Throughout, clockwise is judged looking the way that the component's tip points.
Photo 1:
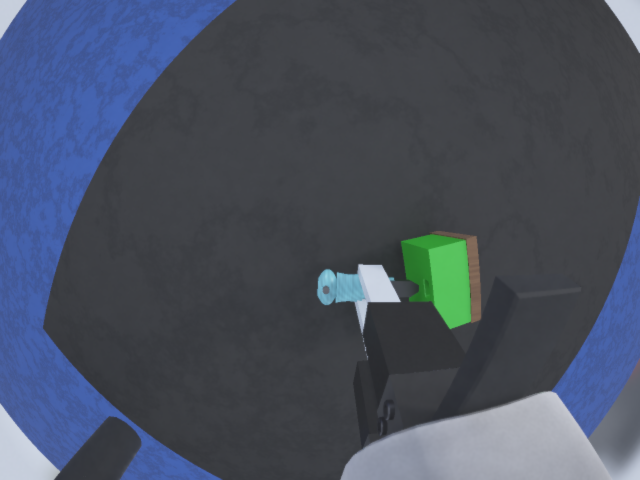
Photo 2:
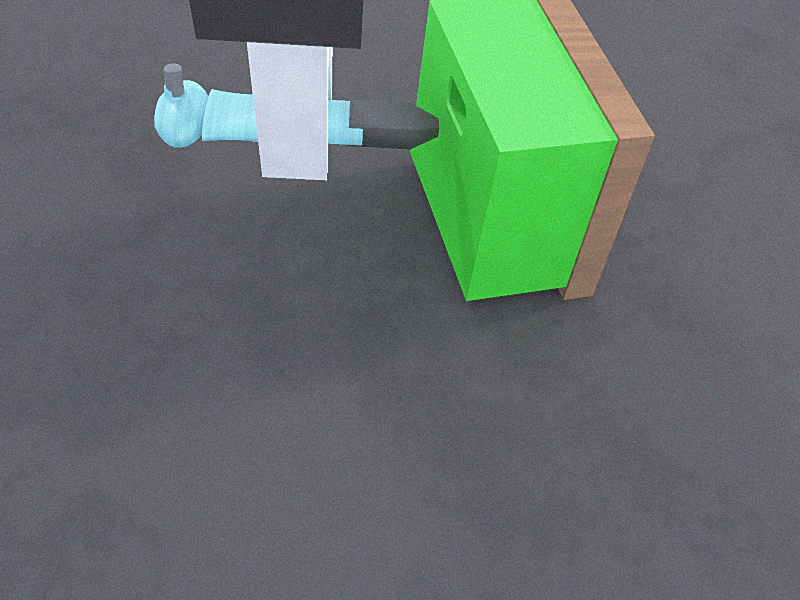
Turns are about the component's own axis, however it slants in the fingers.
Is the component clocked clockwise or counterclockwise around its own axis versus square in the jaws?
counterclockwise
